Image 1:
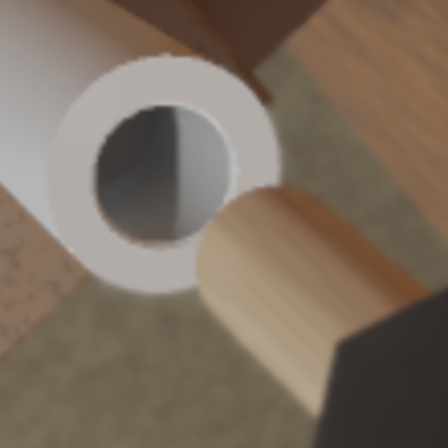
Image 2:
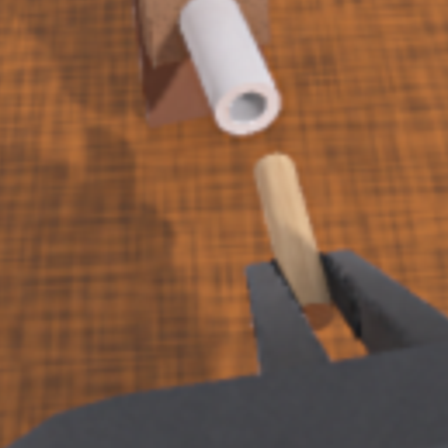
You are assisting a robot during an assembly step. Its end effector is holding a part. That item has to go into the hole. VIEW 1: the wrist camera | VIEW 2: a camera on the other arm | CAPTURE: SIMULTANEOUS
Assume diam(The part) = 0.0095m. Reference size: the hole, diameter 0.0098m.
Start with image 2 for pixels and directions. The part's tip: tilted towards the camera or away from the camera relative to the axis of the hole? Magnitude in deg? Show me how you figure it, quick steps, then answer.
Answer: Tip at [273, 169]
30 mm back along its center line: [297, 259]
If it were straight, that would be at [311, 258]
The difference has a component of 3.8 px towards the camera
At about 2.91 px/mm, that's 3.8 / 2.91 = 1.3 mm
Its rear end leans asin(1.3 / 30) = 2° that way, so its tip points away from the camera
So: 2° away

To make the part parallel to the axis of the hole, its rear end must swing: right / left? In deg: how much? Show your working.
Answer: Tip at [273, 169]
30 mm back along its center line: [297, 259]
If it were straight, that would be at [311, 258]
The difference has a component of 13.4 px left
At about 4.56 px/mm, that's 13.4 / 4.56 = 2.9 mm
Its rear end leans asin(2.9 / 30) = 6° that way, so its tip points right
So: 6° right

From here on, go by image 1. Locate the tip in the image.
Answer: [268, 259]

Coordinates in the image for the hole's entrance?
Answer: [164, 175]

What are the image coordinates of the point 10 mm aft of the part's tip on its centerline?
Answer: [331, 316]

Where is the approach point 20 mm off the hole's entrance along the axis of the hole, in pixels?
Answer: [253, 245]

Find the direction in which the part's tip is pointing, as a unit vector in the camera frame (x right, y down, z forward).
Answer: [-0.40, -0.37, 0.84]

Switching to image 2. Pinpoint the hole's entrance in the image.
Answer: [247, 108]

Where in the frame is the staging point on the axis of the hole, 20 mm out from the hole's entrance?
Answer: [270, 160]

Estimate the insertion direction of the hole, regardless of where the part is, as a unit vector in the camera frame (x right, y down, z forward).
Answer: [-0.26, -0.63, 0.73]

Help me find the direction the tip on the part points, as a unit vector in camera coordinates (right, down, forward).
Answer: [-0.16, -0.63, 0.76]

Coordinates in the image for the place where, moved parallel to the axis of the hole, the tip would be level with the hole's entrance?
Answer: [247, 108]

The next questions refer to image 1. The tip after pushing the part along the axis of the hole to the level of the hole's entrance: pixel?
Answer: [163, 176]
